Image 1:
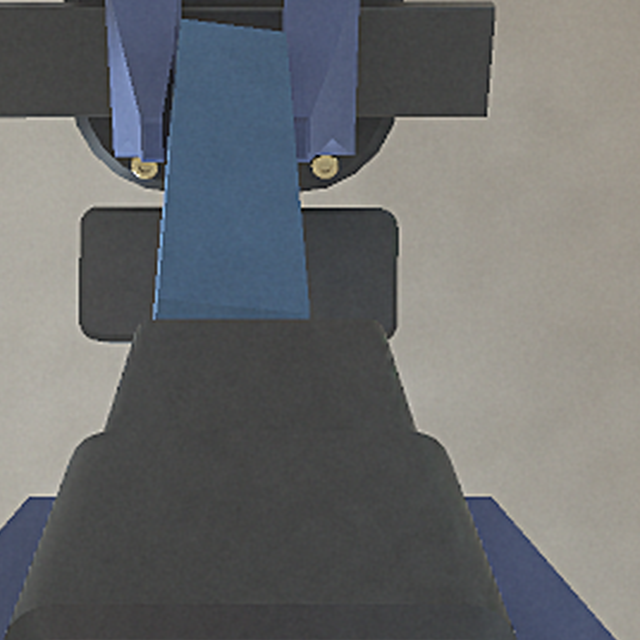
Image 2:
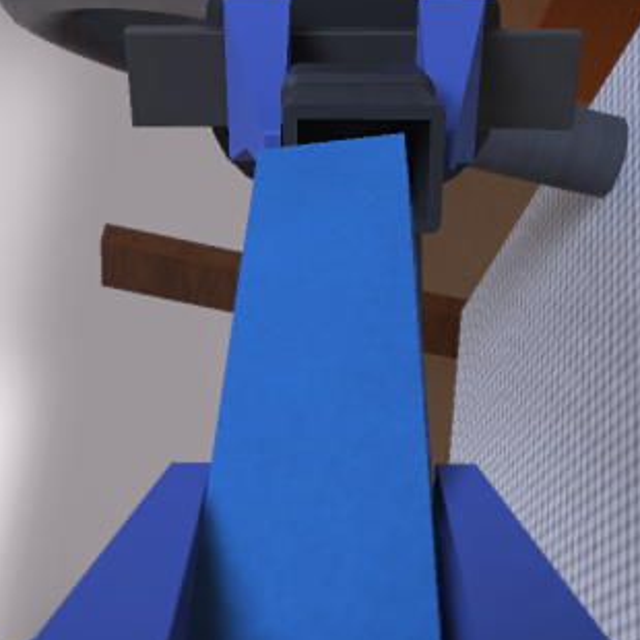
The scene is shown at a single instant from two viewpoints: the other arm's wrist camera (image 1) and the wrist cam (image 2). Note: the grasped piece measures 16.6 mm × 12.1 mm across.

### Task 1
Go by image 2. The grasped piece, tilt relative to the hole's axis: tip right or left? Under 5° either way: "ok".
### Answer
ok
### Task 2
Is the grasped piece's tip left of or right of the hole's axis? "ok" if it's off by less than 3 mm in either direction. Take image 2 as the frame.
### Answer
left
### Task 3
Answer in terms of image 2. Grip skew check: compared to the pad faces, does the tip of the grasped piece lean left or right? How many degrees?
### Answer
1° right
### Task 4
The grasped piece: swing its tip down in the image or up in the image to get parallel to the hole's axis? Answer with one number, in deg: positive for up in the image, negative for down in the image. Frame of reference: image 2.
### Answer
-20
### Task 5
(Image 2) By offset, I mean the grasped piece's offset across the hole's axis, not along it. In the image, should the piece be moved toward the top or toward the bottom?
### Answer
Bottom
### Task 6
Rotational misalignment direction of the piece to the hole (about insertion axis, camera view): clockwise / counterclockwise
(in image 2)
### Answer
counterclockwise
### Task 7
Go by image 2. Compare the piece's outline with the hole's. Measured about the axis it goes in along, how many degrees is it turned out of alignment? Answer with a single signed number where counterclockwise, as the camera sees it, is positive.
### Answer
+8 degrees
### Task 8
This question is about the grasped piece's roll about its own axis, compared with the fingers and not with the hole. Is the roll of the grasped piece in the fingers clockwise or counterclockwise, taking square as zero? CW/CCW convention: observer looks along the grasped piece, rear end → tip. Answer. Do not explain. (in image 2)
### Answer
counterclockwise
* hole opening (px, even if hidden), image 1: [260, 412]
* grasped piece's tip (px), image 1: [227, 349]
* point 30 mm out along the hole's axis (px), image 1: [260, 315]
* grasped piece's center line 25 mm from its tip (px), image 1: [227, 227]
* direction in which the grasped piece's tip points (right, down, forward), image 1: [0.02, 0.62, -0.78]
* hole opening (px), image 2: [363, 170]
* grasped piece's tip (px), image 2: [337, 188]
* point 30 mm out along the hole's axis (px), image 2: [371, 217]
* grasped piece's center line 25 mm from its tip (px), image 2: [333, 321]
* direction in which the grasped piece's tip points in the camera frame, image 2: [0.02, -0.64, 0.77]
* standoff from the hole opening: 24 mm
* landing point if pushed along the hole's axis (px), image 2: [336, 154]
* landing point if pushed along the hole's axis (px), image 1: [220, 433]
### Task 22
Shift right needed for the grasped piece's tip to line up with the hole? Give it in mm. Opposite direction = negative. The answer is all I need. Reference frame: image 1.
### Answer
4
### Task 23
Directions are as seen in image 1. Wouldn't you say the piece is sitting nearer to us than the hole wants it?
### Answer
No
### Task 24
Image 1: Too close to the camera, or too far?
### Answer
Too far.
